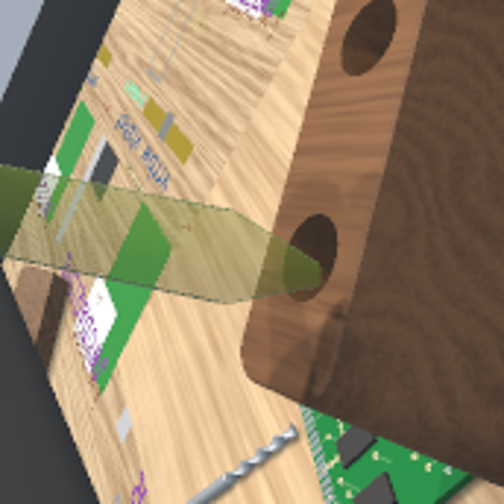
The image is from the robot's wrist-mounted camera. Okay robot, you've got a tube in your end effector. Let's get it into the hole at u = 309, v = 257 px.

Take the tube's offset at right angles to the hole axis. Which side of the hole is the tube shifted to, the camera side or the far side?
The camera side, 15.0 mm.
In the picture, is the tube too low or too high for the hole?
It's too low in the picture.
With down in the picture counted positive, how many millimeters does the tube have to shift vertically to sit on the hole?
-2.1 mm
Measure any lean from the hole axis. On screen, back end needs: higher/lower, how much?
Higher, 11.5°
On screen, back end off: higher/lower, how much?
Lower, 11.5°
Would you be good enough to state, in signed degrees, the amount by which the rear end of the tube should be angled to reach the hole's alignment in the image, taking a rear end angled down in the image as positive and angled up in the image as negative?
-11.5°
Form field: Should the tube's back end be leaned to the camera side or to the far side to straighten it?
The back end should be leaned 10.2° to the camera side.
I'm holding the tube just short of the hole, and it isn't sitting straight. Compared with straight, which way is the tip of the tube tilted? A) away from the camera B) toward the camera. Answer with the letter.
B
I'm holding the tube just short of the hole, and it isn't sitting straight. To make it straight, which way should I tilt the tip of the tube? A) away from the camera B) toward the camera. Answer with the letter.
A
